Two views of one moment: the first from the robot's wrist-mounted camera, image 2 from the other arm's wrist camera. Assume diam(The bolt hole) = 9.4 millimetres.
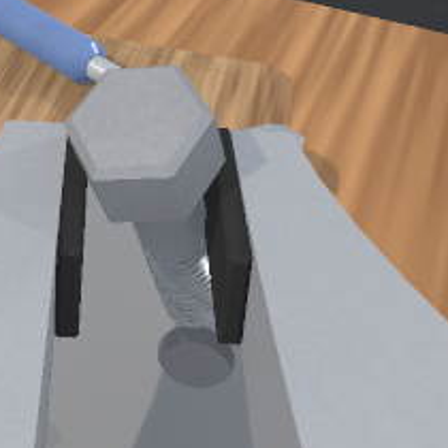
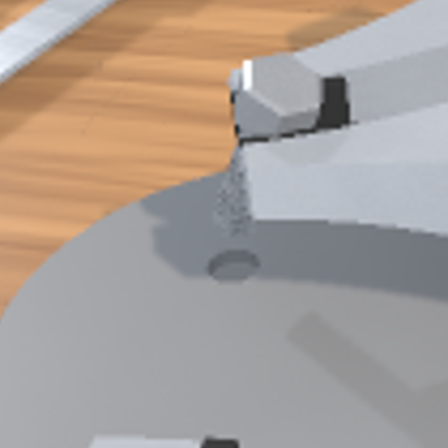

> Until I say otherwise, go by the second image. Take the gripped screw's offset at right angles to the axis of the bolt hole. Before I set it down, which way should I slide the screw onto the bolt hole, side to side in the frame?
Left
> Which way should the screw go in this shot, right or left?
It should go left.
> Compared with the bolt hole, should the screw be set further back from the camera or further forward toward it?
Further back
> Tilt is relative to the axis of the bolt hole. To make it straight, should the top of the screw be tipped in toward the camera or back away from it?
It should be tipped 16 degrees back away from the camera.
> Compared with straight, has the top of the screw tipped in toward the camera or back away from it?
It has tipped 16 degrees in toward the camera.
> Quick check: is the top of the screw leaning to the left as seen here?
No.
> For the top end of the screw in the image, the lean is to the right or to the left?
right
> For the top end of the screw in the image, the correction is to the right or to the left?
left
